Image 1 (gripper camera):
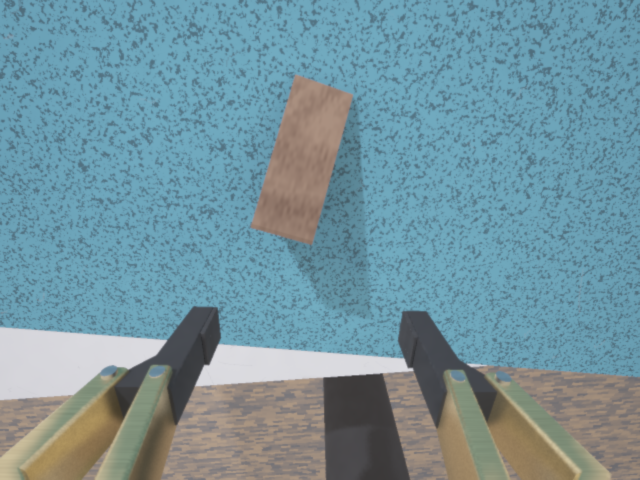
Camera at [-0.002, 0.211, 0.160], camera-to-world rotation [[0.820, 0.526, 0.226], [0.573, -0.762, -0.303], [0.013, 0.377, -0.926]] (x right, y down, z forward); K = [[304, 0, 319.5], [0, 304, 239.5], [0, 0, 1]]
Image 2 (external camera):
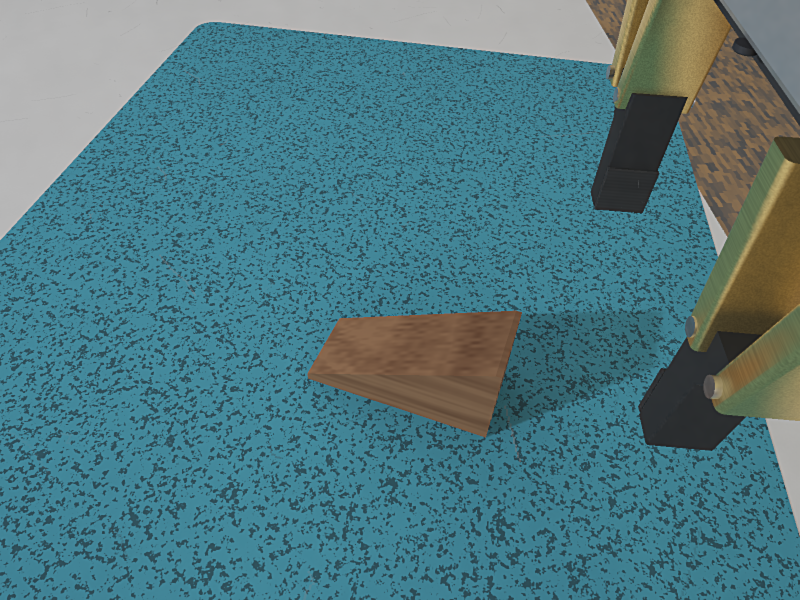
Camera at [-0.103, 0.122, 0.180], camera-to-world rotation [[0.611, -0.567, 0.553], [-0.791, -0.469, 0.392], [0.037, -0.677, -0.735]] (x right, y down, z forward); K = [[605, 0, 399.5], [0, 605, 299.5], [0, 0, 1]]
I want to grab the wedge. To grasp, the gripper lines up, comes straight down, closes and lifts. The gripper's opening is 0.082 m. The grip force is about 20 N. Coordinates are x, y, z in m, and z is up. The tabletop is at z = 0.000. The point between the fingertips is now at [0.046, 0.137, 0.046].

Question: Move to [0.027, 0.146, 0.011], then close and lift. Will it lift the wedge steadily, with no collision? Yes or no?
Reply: No
